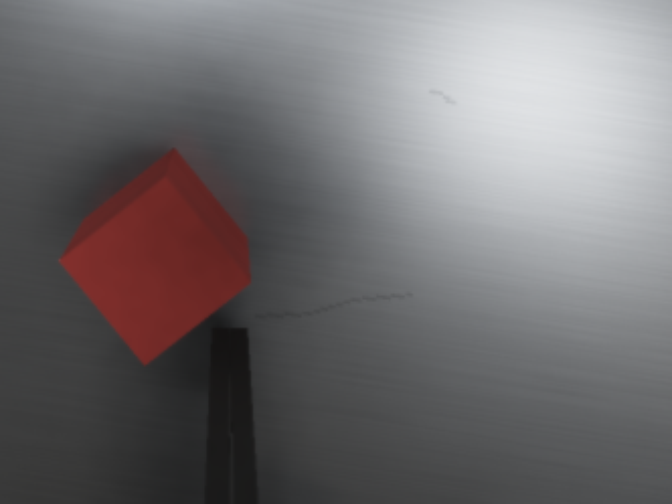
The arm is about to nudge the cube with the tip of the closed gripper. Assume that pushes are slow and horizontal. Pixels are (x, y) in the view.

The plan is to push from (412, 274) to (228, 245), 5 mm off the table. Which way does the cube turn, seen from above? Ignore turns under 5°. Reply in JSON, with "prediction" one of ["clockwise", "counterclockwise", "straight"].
{"prediction": "straight"}
